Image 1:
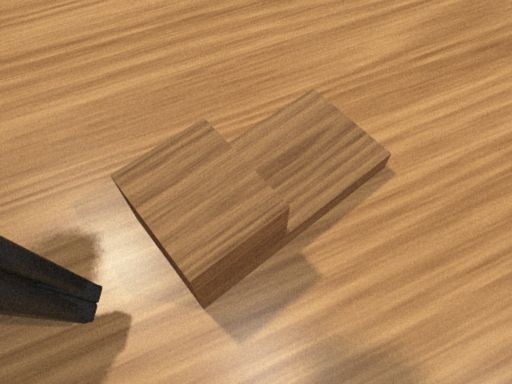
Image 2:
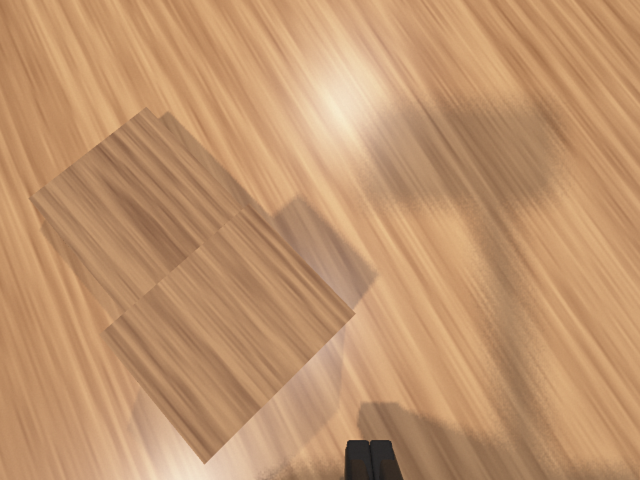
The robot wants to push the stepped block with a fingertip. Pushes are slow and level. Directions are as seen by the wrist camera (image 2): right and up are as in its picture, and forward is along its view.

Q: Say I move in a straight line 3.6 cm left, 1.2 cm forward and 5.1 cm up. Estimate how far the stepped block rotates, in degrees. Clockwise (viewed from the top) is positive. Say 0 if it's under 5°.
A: -11

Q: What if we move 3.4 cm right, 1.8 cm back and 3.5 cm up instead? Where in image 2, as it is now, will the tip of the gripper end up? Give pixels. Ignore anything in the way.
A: (498, 356)
